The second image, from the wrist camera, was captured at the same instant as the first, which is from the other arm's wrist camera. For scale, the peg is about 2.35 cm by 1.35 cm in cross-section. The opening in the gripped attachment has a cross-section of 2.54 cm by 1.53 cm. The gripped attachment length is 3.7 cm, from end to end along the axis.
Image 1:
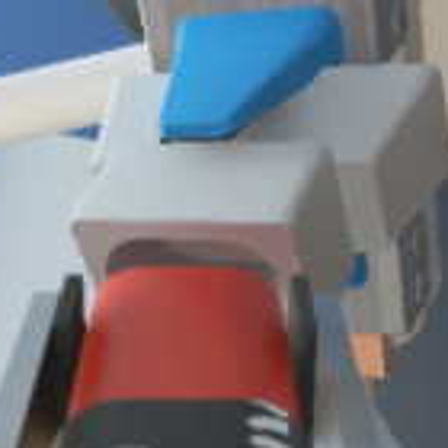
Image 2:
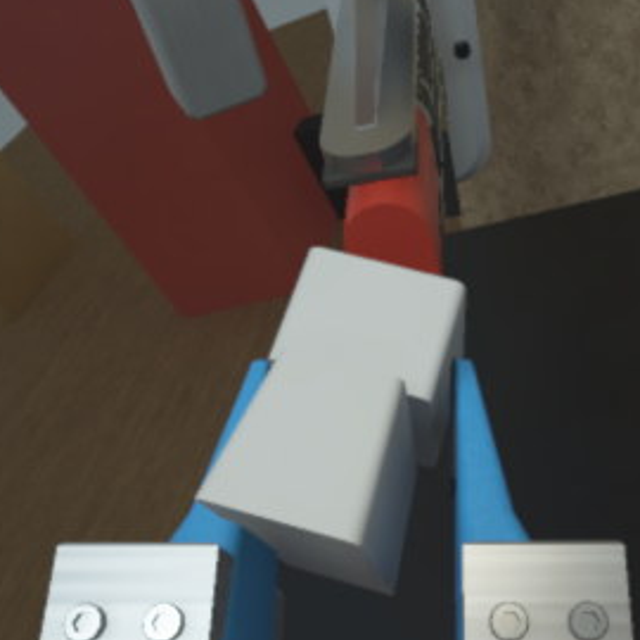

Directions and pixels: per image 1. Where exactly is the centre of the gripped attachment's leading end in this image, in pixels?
(194, 285)
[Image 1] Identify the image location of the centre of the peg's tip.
(187, 319)
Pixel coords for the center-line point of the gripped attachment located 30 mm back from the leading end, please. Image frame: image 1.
(266, 149)
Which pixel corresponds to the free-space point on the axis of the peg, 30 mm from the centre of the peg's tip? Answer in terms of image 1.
(190, 235)
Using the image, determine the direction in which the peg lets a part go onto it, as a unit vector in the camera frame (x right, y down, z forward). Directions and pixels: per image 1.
[0.02, 0.45, -0.89]
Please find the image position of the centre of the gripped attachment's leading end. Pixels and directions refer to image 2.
(395, 318)
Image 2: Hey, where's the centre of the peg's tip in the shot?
(395, 270)
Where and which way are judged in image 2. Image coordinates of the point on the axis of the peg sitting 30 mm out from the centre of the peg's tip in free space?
(391, 408)
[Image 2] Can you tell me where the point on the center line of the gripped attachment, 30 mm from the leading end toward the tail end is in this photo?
(331, 511)
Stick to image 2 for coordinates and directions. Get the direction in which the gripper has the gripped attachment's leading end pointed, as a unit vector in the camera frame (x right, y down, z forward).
[0.27, -0.91, 0.30]
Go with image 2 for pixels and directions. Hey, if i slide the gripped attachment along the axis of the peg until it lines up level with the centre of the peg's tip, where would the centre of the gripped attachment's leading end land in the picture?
(396, 274)
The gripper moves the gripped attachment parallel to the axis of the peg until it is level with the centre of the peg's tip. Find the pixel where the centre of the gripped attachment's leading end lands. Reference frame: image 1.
(193, 319)
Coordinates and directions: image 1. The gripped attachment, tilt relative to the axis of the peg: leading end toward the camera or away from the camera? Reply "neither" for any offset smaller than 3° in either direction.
Away
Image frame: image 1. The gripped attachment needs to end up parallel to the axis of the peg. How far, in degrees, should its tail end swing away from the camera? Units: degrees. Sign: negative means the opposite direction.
22.7
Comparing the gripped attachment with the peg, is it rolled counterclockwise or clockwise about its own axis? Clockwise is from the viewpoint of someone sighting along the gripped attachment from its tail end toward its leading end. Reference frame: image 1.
Clockwise
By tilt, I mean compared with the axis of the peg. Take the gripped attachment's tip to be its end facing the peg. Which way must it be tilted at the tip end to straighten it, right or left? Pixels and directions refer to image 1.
right
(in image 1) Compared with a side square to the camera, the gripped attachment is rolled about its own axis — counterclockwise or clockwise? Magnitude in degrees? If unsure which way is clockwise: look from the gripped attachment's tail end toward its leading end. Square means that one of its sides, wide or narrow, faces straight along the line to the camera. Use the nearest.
Clockwise, 35.8°
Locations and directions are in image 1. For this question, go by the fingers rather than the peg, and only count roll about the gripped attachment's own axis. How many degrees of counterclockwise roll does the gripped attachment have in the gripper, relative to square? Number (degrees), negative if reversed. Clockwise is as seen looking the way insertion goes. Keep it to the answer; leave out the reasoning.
0.5
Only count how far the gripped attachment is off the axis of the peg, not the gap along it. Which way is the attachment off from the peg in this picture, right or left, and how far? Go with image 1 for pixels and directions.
Right, 0.8 mm
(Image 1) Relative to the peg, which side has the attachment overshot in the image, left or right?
Right
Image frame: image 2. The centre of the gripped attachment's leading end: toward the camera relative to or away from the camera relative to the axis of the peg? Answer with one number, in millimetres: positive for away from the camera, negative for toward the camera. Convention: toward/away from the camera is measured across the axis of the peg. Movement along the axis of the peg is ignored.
0.7
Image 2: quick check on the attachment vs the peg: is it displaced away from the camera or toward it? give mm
away from the camera, 0.7 mm
